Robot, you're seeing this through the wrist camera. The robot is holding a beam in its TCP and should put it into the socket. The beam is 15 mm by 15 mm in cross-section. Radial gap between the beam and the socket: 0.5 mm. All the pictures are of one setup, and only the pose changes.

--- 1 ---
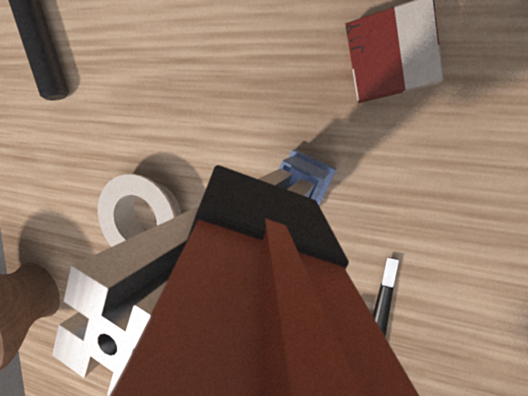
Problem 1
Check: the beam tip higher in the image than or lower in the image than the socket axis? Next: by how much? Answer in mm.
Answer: 0.0 mm
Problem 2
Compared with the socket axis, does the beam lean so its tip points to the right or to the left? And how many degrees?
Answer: 0.0°
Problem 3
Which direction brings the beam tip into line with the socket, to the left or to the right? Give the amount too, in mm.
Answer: 0.0 mm
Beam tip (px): (289, 192)
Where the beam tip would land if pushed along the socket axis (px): (293, 189)

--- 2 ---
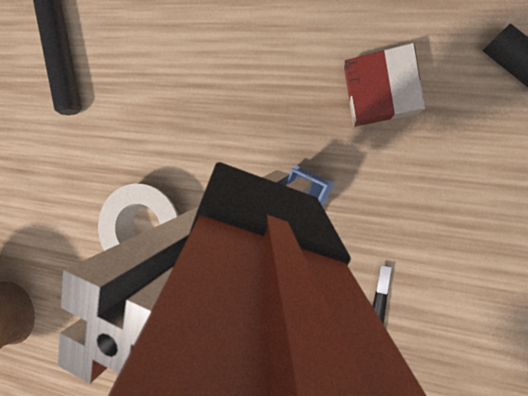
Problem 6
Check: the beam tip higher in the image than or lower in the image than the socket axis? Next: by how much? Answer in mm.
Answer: Higher, 1.1 mm
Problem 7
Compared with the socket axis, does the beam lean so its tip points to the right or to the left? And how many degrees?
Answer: Right, 5.4°
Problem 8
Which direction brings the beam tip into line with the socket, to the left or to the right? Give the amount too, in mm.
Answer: Right, 2.1 mm
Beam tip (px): (289, 193)
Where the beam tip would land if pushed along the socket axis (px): (296, 191)

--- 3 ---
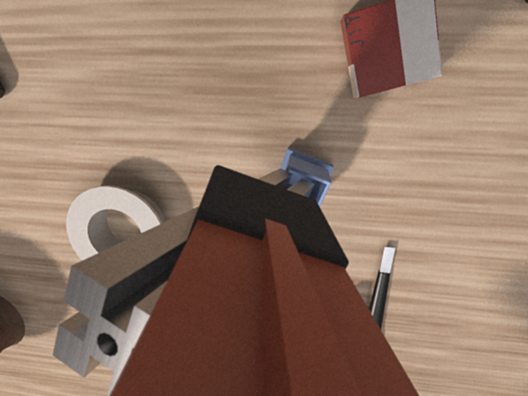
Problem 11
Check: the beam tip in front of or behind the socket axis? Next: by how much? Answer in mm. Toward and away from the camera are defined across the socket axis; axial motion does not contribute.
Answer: In front, 0.9 mm
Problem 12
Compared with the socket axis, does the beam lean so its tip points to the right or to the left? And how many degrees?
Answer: Right, 11.4°
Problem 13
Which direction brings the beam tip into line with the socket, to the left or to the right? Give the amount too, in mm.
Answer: Right, 4.3 mm
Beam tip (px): (289, 192)
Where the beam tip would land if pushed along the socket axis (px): (290, 191)
